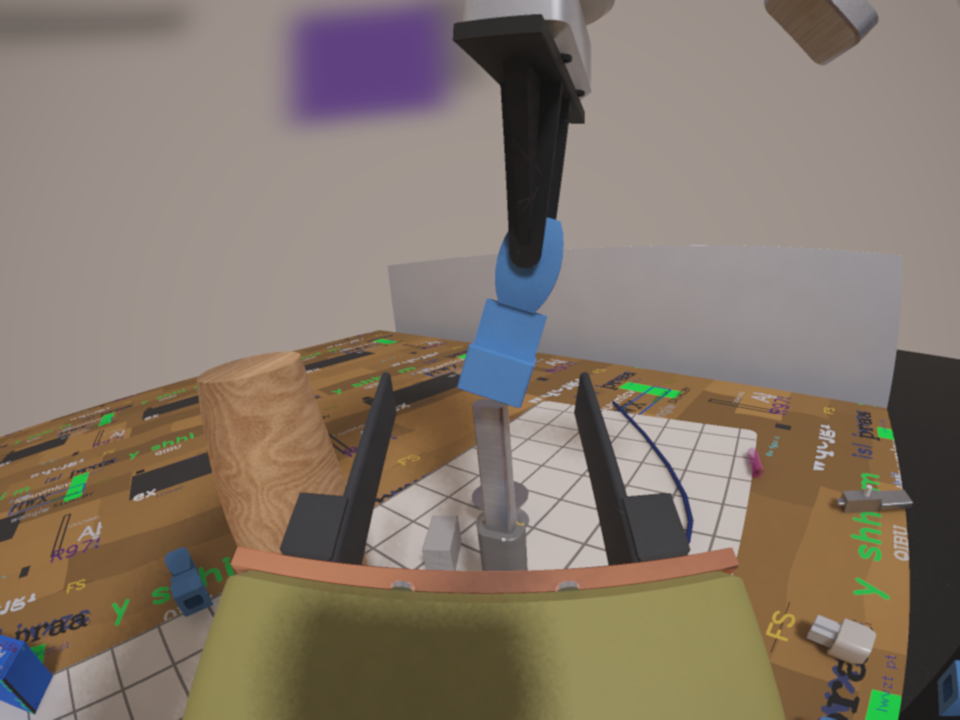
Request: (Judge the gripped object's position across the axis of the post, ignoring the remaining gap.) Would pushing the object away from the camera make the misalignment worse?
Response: No
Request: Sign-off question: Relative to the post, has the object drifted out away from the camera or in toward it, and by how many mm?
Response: In toward the camera, 4.2 mm
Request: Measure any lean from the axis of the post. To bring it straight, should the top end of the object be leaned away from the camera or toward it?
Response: Lean it 2 degrees toward the camera.
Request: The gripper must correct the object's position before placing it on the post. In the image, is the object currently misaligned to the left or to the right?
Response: To the right
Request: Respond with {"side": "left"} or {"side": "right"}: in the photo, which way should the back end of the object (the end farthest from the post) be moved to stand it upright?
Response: {"side": "left"}
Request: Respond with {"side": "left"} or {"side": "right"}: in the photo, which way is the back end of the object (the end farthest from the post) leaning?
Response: {"side": "right"}
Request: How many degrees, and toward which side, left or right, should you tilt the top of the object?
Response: 21 degrees, left
